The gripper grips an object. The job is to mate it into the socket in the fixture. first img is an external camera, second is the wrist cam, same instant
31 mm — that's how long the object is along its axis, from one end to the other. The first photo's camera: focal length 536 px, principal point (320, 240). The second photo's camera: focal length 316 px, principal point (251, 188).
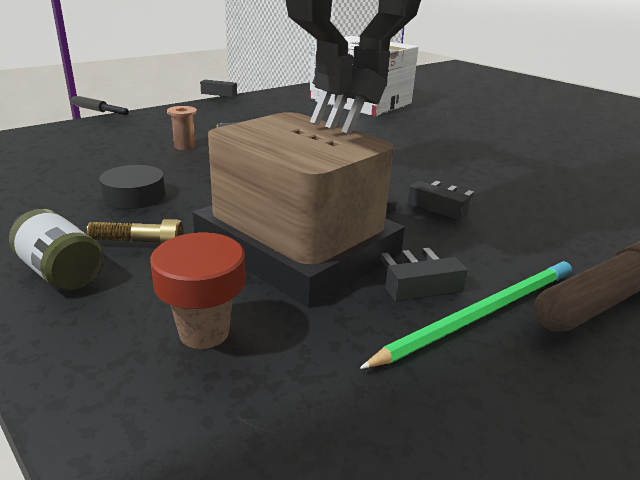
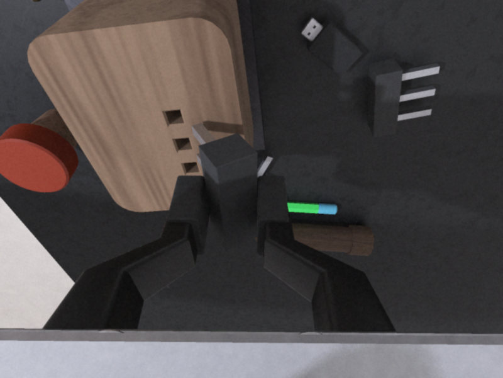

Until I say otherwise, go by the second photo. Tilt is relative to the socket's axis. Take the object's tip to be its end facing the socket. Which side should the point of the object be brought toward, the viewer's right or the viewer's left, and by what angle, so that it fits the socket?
The viewer's right, 28°
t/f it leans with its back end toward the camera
true
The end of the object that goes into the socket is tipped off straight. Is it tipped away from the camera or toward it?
away
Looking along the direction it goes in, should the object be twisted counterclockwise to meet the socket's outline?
Yes.
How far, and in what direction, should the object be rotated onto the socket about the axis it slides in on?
6 degrees counterclockwise
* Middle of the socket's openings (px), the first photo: (316, 137)
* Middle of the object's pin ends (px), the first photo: (329, 128)
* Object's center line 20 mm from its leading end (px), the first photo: (345, 91)
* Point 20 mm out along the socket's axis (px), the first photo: (317, 97)
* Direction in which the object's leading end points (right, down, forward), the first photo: [-0.39, 0.92, 0.09]
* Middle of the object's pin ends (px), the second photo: (201, 156)
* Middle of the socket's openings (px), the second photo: (183, 145)
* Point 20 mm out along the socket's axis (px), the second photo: (173, 182)
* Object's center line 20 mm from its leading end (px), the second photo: (224, 187)
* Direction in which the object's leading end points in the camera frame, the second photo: [-0.49, -0.58, 0.65]
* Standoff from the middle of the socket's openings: 3.9 mm
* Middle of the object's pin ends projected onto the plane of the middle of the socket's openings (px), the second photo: (202, 149)
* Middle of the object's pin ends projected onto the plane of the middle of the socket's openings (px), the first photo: (329, 135)
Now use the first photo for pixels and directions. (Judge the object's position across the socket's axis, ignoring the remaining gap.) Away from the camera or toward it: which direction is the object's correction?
Toward the camera.
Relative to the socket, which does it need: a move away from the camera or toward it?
toward
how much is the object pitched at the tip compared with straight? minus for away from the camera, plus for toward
+23°
